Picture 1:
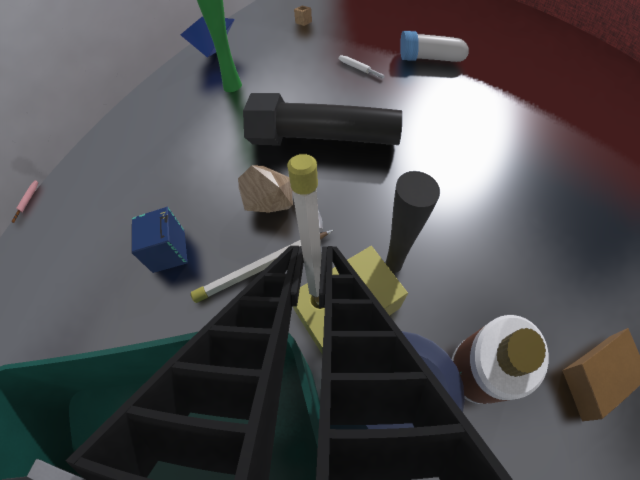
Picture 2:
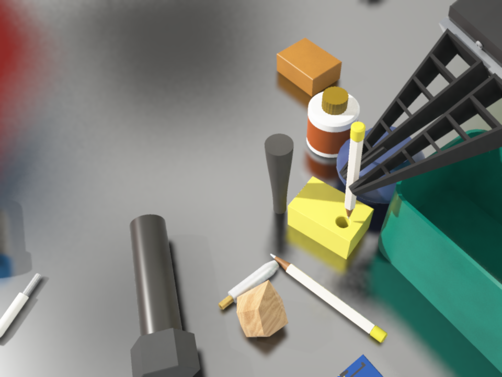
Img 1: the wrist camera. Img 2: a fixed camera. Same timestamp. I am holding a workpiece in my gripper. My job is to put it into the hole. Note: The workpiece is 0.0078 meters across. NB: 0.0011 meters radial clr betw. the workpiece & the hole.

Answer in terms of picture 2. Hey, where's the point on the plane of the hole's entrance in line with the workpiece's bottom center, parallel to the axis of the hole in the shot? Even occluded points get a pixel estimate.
(347, 221)
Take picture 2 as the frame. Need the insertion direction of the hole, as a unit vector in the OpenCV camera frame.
[0.06, 0.58, 0.81]
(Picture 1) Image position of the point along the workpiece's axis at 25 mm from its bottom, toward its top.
(315, 282)
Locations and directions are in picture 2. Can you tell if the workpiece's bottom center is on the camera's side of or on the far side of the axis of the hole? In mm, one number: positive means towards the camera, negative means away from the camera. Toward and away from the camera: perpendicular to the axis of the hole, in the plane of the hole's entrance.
-1.4
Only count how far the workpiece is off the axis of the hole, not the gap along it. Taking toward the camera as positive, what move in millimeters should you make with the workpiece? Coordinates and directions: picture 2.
1.4 mm
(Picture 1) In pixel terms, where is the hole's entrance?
(320, 299)
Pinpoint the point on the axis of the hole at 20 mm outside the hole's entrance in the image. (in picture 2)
(346, 206)
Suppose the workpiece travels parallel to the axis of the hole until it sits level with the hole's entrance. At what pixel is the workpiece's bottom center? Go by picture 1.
(318, 305)
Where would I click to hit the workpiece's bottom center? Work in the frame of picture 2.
(348, 218)
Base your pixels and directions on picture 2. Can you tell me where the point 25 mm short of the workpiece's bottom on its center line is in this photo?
(350, 199)
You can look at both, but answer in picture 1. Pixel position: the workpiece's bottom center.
(318, 303)
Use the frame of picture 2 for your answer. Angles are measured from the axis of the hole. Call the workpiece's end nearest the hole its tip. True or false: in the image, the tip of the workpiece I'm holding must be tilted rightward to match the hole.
False
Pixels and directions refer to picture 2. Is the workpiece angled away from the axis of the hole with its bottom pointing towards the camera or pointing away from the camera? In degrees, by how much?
2° away
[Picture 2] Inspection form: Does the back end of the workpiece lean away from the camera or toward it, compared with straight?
The back end leans 2° toward the camera.
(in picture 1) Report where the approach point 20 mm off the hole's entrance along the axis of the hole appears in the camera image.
(318, 285)
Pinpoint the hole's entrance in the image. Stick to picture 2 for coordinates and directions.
(343, 221)
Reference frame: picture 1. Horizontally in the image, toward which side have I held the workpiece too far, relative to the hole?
The left.
